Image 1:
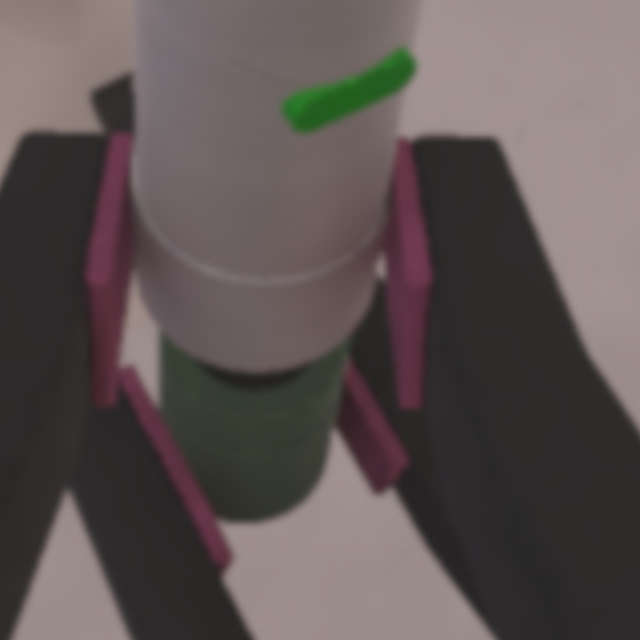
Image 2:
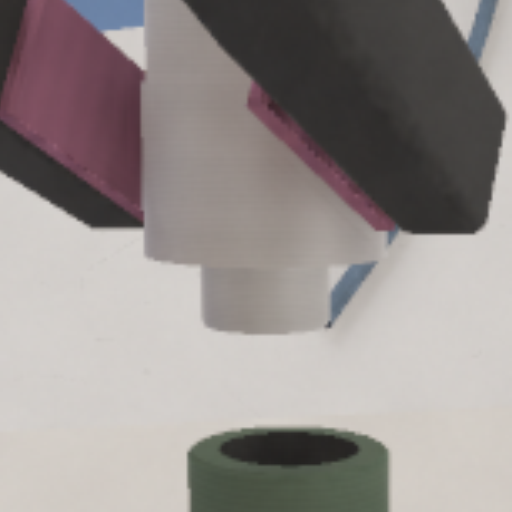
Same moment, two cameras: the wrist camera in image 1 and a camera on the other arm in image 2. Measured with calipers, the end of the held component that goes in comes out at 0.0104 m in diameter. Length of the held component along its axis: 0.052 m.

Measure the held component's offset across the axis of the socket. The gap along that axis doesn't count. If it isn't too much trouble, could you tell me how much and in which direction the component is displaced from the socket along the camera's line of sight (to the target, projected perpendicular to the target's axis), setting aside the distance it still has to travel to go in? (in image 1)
3 mm toward the camera
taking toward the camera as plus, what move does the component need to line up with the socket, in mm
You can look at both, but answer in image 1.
-3 mm
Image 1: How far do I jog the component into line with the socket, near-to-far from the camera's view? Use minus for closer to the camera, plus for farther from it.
+3 mm
